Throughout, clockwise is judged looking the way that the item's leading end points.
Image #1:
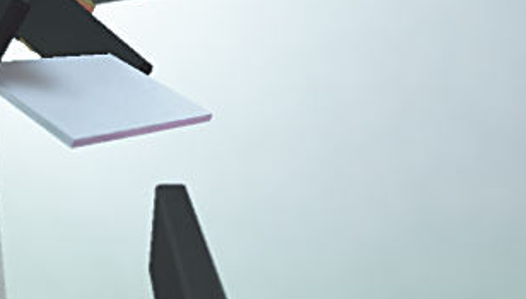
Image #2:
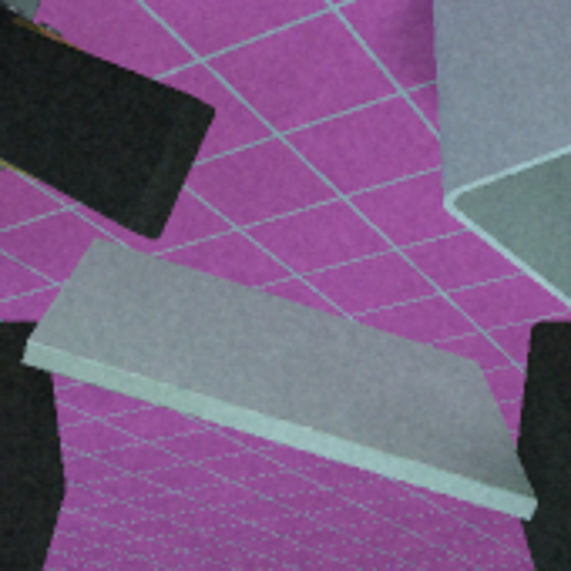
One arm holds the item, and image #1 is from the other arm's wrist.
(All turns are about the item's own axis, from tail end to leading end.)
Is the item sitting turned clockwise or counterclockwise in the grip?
clockwise

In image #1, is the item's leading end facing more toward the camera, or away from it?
toward
